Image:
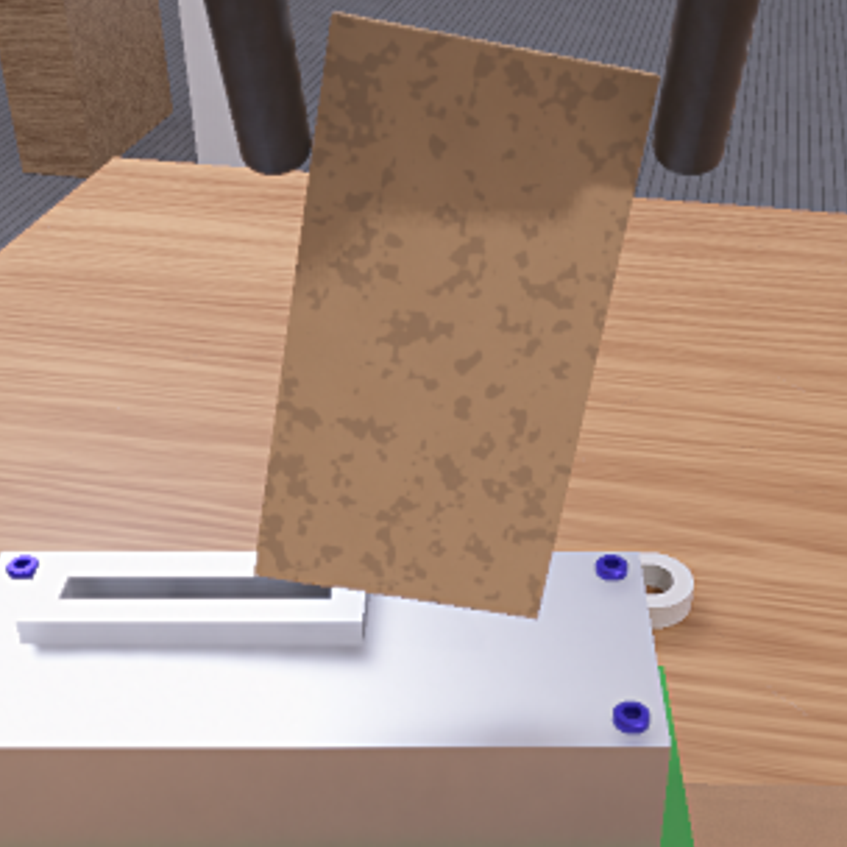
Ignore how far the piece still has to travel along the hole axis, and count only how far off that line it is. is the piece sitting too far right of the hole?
yes
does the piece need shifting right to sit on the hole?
no
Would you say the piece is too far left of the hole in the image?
No
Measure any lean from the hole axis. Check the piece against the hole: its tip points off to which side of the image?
Left
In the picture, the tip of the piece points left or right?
left
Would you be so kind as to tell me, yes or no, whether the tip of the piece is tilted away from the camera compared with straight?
No
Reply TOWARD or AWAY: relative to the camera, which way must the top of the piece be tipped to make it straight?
TOWARD
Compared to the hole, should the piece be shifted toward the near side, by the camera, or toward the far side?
Toward the far side, 21.6 mm.
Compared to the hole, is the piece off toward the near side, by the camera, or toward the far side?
Toward the near side, 21.6 mm.
